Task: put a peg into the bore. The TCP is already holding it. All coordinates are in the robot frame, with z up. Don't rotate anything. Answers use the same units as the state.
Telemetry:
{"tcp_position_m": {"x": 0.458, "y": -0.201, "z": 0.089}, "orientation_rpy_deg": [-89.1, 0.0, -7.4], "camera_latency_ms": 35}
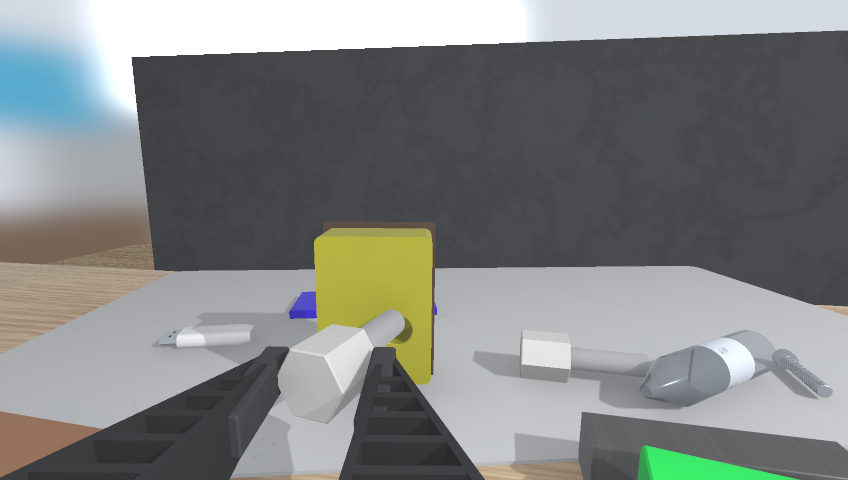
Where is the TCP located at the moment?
{"x": 0.458, "y": -0.201, "z": 0.089}
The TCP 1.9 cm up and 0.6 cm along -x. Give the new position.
{"x": 0.452, "y": -0.201, "z": 0.108}
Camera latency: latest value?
35 ms
